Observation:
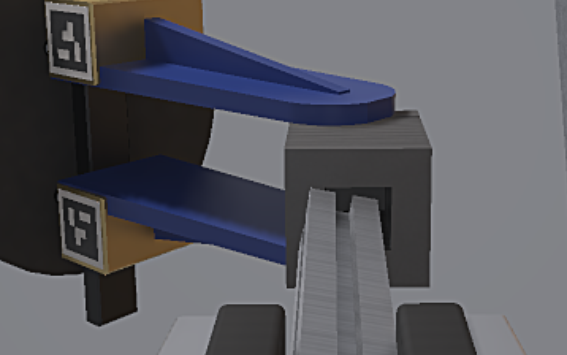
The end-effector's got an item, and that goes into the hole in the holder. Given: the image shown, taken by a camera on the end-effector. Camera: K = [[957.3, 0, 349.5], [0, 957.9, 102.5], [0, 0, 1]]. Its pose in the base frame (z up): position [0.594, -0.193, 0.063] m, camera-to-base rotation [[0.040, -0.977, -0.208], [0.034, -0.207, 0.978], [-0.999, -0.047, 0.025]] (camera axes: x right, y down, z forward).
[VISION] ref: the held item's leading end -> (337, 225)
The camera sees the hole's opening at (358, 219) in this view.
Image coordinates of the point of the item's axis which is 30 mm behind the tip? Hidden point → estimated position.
(339, 317)
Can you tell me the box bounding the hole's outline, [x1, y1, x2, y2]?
[324, 187, 391, 251]
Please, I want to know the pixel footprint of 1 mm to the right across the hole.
6.4
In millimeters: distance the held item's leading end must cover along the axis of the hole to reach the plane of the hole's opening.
7.6 mm
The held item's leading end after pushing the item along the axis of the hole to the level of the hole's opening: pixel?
(337, 209)
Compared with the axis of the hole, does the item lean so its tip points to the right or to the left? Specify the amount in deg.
0°
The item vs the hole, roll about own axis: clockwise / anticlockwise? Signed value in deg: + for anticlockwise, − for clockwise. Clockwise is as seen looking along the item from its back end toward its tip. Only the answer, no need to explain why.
-11
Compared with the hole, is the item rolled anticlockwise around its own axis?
No
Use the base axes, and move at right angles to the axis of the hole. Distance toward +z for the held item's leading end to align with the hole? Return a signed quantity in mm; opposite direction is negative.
-3.2
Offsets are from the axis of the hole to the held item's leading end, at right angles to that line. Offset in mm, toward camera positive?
1.8 mm
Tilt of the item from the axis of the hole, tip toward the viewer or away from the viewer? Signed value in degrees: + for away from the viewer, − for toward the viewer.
-2
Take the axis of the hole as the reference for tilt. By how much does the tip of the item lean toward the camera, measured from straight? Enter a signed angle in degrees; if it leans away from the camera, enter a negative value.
2°
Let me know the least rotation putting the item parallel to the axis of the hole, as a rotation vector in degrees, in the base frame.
[0, 0, 2]
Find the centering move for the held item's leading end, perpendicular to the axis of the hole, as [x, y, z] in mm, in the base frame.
[-1.5, 0.2, -3.2]
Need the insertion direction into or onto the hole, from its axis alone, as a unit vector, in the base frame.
[0.00, 1.00, 0.05]
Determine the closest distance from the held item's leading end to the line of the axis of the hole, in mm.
3.6 mm
